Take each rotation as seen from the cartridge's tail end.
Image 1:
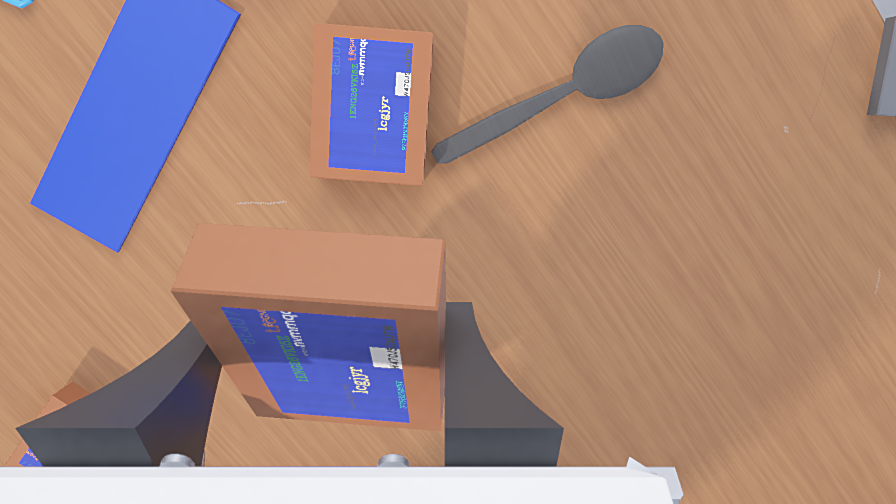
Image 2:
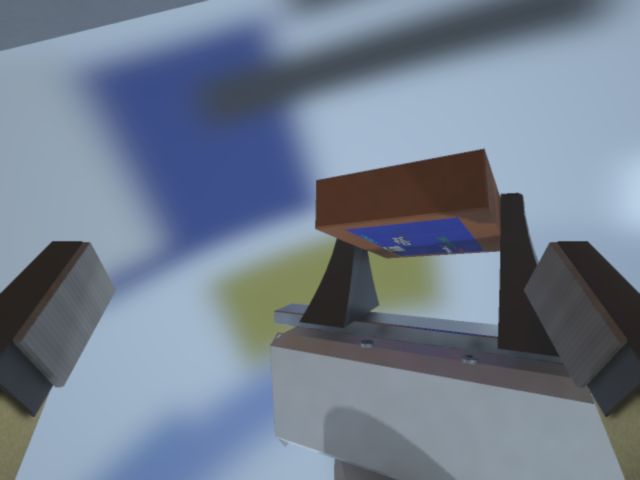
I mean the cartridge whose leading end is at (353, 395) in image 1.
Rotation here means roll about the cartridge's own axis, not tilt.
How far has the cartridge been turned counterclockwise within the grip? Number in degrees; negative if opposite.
-5
